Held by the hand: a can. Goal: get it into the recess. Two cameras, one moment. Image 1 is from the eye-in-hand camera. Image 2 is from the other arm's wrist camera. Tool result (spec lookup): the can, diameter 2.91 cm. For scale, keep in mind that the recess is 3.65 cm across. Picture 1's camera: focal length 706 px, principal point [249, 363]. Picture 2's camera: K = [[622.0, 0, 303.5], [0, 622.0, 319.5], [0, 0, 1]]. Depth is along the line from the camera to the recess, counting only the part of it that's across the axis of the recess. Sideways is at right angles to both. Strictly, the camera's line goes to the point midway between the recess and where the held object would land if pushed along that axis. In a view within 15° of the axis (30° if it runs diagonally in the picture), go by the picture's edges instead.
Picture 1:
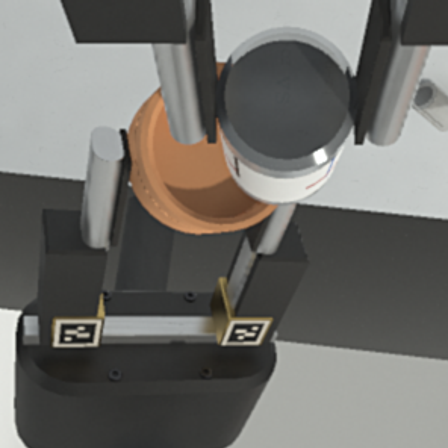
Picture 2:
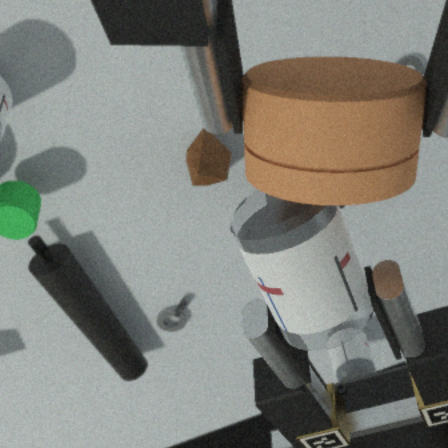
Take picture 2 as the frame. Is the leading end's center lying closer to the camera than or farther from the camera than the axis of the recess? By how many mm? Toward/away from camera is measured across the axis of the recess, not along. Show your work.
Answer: Picture 2: leading end at [277, 200], recess at [330, 172]
Picture 1: leading end at [280, 150], recess at [221, 147]
Let g be the gap along the axis, d the offset away from picture 2's camera, and s the offset to the right in picture 2
s ≈ -13.7 mm
In picture 2 it looks 7.6 mm out along the axis: 0.94 g - 0.34 d - 0.02 s = 7.6
In picture 1 it looks 6.8 mm across the axis (down is positive): -0.88 d - 0.47 s = 6.8
Solving: g = 7.6 mm, d = -0.4 mm
So: Closer, 0.4 mm
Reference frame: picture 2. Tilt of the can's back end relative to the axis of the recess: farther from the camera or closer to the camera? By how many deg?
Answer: Farther, 5°
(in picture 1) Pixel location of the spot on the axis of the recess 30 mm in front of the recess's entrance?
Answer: [262, 129]
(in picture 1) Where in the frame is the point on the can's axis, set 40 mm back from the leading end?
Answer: [286, 101]
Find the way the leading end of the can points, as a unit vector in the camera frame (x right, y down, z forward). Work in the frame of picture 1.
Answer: [0.01, -0.05, 1.00]
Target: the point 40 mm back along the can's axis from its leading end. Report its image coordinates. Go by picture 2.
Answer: [326, 313]
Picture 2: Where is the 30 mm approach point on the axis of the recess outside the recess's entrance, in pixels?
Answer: [326, 274]
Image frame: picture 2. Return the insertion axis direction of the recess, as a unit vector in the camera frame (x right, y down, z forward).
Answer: [0.01, -0.84, -0.55]
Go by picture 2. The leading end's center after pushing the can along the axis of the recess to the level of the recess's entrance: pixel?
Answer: [276, 172]
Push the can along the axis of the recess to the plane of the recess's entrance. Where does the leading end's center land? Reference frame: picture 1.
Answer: [269, 154]
